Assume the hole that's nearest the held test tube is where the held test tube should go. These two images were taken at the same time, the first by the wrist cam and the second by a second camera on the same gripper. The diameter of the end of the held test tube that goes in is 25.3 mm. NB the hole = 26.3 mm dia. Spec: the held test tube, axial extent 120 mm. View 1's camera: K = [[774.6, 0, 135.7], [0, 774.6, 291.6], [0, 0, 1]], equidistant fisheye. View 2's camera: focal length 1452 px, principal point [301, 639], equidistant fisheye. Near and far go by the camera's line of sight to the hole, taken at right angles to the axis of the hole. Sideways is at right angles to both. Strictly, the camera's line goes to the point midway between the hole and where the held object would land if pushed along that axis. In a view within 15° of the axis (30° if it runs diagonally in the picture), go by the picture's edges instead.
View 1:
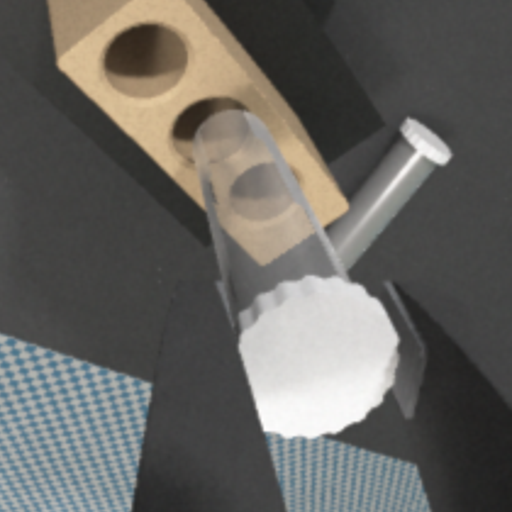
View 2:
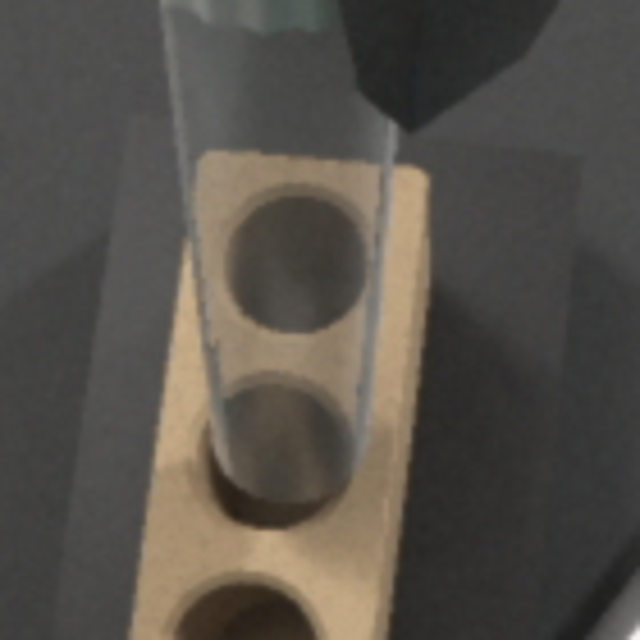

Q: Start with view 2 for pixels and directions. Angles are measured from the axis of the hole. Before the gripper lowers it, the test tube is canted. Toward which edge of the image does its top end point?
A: Right

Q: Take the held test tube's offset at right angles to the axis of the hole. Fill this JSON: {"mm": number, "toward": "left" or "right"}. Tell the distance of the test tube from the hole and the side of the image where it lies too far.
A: {"mm": 5.1, "toward": "right"}

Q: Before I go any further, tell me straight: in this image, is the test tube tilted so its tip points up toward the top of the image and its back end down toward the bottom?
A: No
